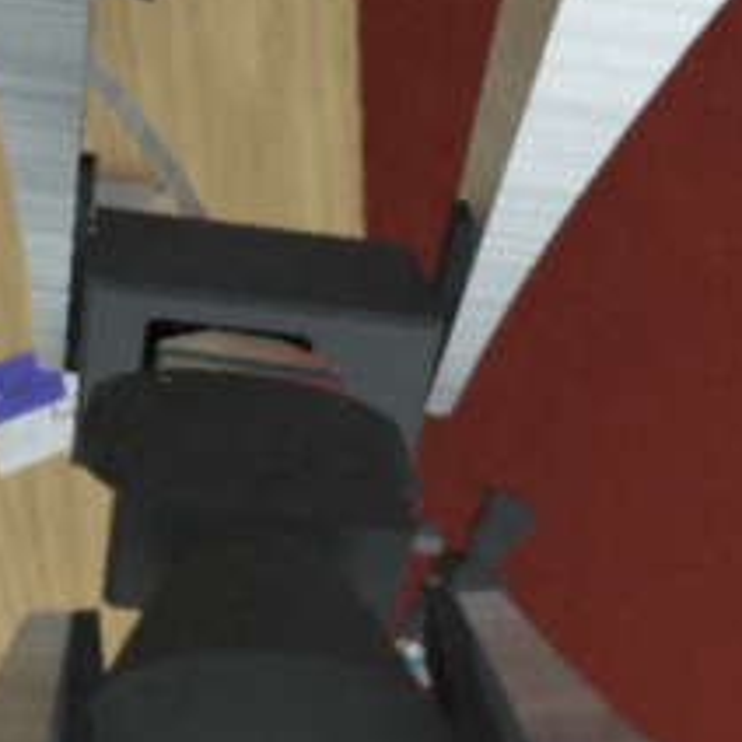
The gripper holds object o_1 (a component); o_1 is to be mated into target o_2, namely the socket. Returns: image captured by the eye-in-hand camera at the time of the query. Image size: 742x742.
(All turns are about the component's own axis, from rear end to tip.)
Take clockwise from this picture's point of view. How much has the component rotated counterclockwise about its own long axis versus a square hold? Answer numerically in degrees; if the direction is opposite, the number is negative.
-11
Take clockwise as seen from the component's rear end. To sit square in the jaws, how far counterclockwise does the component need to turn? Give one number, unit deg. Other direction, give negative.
11
